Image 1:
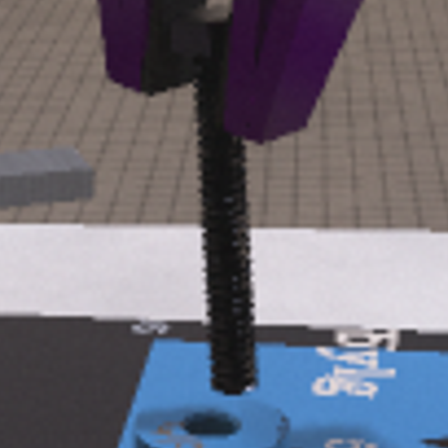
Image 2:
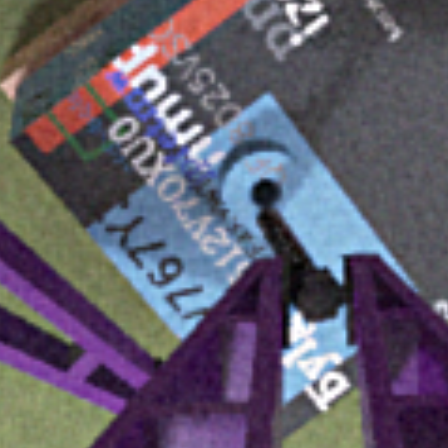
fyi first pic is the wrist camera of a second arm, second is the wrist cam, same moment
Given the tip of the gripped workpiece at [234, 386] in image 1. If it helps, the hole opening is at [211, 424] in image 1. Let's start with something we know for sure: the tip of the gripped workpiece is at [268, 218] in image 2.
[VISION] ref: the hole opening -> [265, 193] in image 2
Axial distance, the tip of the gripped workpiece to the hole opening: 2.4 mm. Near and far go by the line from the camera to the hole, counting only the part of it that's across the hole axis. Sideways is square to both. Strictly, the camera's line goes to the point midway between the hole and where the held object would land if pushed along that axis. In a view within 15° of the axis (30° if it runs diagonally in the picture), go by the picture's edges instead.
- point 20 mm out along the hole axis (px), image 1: [211, 185]
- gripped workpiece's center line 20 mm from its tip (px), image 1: [221, 147]
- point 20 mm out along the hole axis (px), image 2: [288, 244]
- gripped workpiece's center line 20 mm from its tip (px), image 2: [300, 268]
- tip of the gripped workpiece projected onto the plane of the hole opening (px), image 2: [265, 212]
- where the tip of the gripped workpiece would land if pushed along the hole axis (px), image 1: [234, 413]
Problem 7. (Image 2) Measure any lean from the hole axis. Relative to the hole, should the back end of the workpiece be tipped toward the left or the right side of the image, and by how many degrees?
Toward the left side, 3 degrees
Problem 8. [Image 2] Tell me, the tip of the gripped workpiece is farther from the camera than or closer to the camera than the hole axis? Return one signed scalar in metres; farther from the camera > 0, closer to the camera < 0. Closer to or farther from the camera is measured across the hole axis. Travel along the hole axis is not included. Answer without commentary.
0.003
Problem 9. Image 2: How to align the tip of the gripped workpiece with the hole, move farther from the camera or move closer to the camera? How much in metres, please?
0.003 m closer
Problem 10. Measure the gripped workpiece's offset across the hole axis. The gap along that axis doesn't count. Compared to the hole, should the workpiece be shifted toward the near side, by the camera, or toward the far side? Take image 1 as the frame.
Toward the near side, 2 mm.
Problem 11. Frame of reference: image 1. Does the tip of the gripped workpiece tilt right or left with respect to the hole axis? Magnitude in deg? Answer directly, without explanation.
3° right
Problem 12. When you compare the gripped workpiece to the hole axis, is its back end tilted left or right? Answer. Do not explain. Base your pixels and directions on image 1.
left
